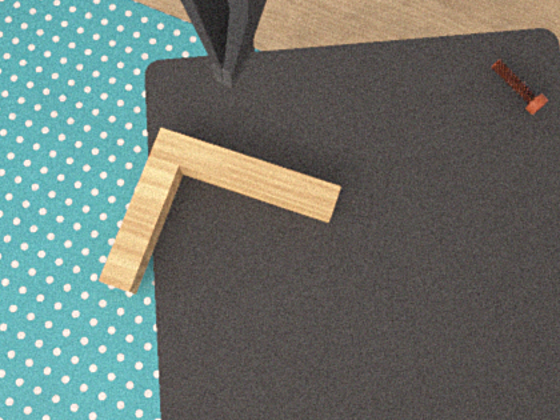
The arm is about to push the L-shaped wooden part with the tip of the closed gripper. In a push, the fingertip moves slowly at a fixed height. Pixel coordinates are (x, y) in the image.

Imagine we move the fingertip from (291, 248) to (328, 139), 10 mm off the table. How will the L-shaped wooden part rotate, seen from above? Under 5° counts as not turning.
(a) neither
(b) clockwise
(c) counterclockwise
c
